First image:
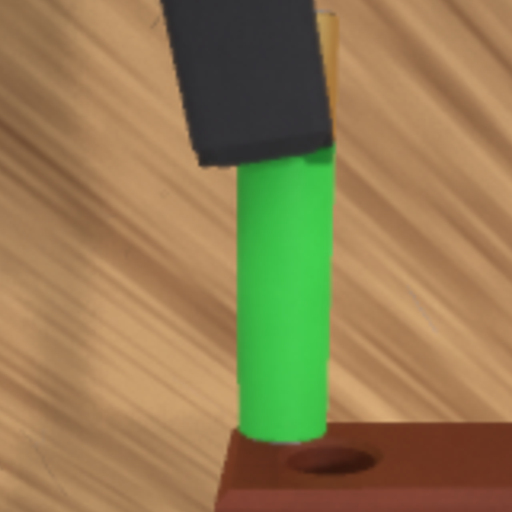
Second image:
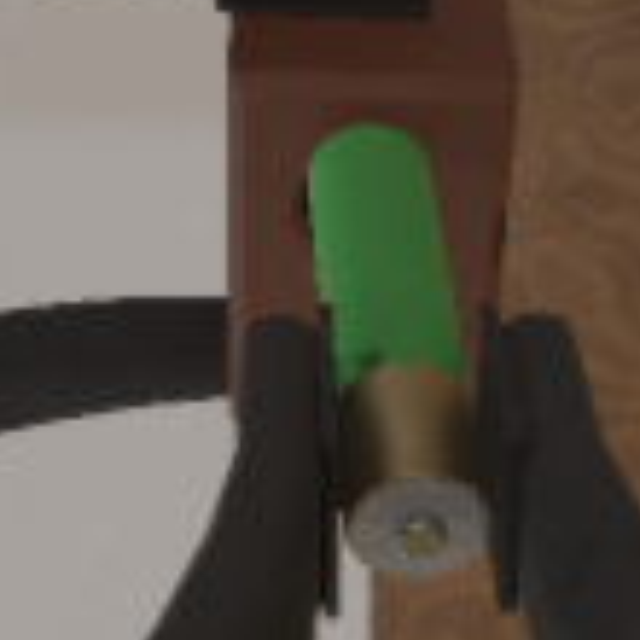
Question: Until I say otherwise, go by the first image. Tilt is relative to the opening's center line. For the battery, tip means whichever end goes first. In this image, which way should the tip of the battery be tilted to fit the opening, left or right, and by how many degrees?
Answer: Right, 2 degrees
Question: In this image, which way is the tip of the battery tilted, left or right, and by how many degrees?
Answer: Left, 2 degrees
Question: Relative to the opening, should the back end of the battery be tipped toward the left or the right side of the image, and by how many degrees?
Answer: Toward the left side, 2 degrees
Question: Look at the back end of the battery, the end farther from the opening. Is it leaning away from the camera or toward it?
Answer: Away
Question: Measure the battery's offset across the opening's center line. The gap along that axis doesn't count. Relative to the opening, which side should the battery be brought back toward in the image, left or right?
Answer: Right
